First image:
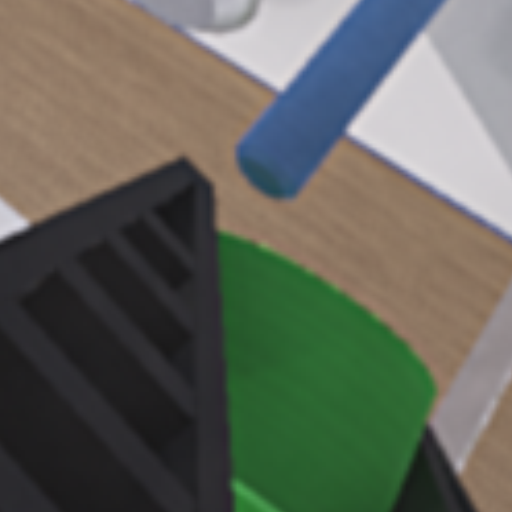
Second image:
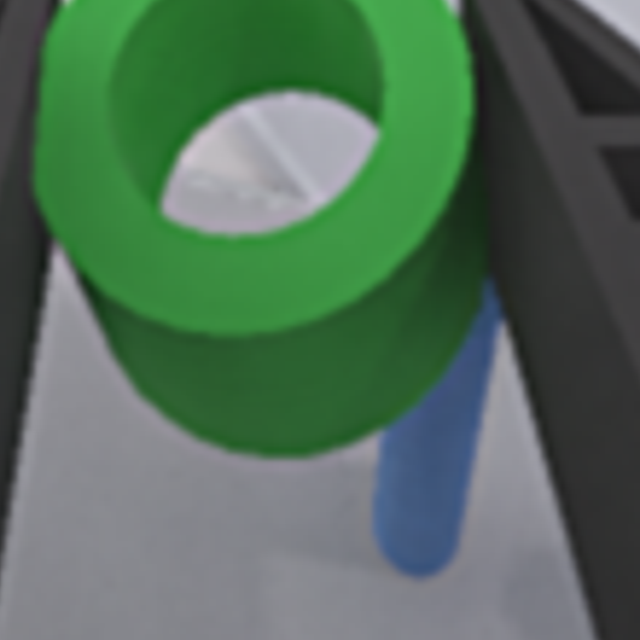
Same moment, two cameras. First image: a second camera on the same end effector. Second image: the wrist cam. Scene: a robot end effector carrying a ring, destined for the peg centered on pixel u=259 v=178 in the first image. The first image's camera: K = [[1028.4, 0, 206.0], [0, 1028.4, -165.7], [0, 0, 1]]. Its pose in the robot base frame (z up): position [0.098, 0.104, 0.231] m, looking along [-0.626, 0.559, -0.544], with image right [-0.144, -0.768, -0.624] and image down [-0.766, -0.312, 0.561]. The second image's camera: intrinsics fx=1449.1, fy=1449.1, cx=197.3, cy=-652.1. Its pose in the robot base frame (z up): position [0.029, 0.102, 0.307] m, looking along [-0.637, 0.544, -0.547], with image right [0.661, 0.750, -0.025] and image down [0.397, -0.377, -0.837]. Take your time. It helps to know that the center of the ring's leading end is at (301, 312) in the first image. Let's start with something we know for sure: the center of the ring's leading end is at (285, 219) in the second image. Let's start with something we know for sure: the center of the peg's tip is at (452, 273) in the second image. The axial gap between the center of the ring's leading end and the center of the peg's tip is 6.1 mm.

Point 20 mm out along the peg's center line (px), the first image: (135, 333)
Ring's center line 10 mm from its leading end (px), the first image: (255, 406)
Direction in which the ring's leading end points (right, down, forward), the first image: [0.51, -0.67, 0.53]
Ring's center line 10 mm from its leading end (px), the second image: (263, 148)
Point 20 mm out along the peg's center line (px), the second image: (473, 129)
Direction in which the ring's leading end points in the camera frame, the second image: [0.18, 0.82, 0.53]
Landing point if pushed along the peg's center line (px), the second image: (284, 260)
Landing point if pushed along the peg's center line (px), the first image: (334, 266)
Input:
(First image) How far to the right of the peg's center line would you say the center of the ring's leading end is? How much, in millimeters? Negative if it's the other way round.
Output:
11.5
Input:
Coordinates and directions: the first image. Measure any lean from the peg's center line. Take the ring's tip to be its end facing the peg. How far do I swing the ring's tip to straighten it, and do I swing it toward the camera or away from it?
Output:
3°, away from the camera
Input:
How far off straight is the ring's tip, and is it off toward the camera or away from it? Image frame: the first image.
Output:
3°, toward the camera
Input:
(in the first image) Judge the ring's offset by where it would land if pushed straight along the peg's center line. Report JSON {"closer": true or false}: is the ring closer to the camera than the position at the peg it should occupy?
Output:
{"closer": false}
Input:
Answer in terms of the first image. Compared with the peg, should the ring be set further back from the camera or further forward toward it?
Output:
Further forward
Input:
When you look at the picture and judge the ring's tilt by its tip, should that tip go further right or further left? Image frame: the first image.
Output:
The tip should go further right.
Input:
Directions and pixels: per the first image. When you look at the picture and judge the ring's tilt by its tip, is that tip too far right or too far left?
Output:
The tip is too far left.
